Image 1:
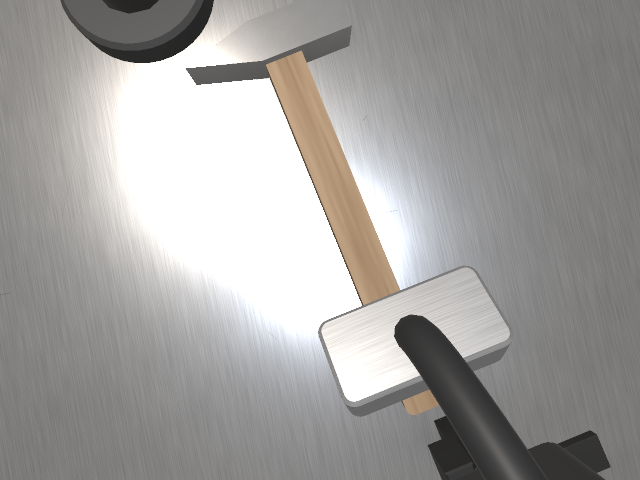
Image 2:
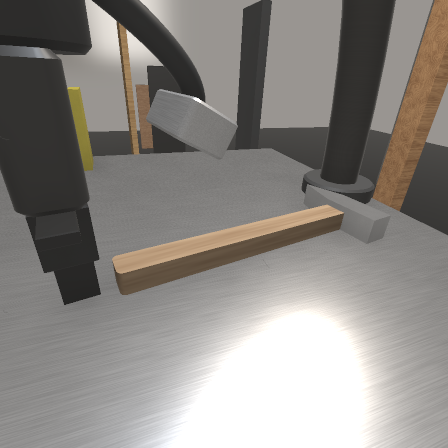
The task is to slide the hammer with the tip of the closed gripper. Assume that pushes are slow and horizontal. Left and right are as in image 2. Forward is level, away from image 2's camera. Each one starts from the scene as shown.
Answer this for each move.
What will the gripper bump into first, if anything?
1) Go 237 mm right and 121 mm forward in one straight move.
The hammer
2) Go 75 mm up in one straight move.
Nothing
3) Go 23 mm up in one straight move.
Nothing
